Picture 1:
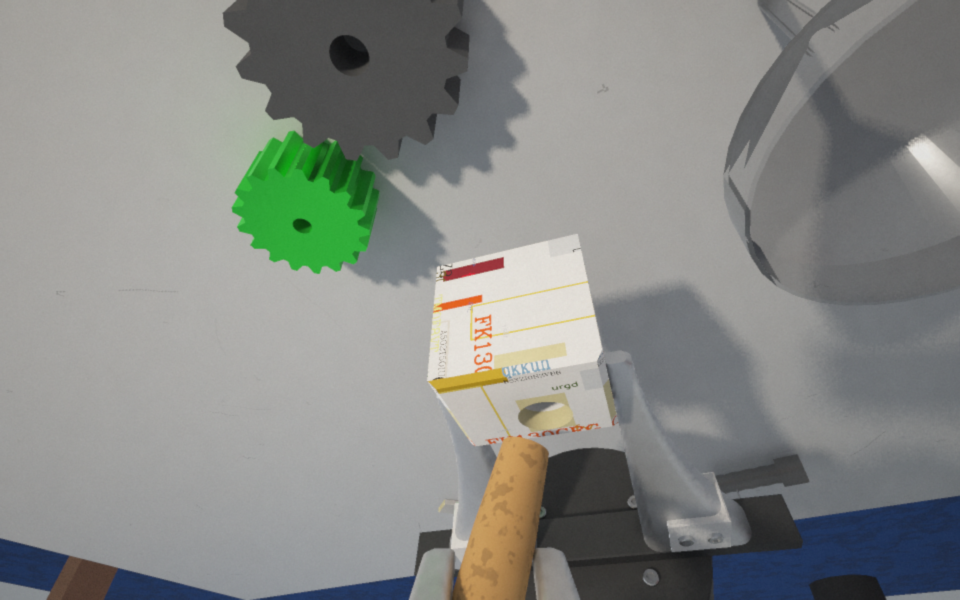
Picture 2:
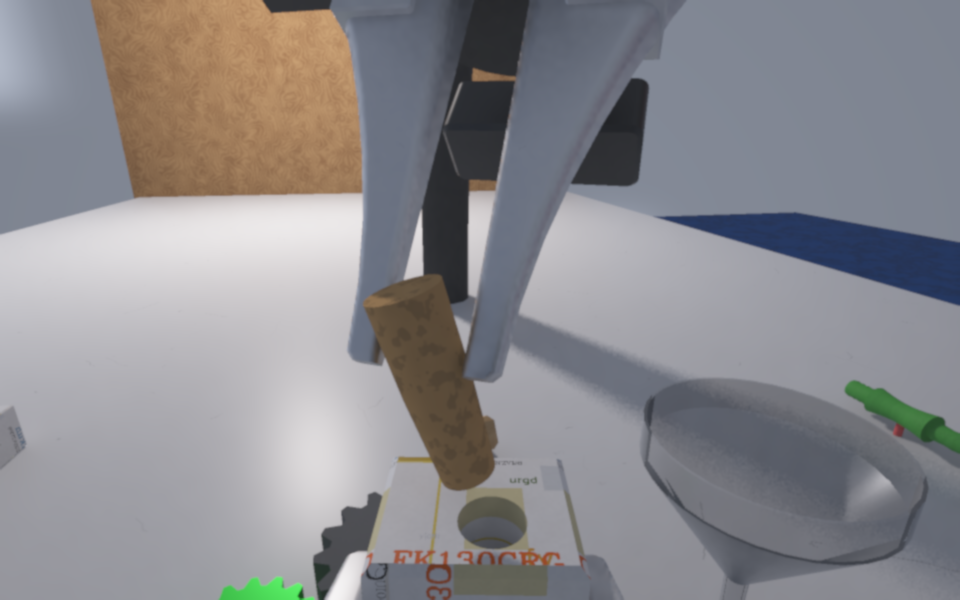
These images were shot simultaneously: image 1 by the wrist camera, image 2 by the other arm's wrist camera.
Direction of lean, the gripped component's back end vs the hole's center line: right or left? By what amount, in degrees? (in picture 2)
Left, 17°
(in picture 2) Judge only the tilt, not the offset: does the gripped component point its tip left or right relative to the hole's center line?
Right
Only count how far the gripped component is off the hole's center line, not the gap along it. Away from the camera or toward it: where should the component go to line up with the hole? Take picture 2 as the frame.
Toward it
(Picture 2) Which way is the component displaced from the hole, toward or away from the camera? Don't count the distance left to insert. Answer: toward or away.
away
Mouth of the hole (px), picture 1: (545, 416)
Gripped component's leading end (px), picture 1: (525, 448)
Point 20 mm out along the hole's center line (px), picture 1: (554, 511)
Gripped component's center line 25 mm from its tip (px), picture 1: (491, 583)
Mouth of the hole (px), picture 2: (492, 520)
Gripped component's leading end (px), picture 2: (468, 470)
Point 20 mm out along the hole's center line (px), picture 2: (495, 418)
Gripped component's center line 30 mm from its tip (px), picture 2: (410, 311)
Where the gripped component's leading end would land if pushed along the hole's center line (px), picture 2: (468, 508)
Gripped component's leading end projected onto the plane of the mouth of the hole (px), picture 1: (523, 412)
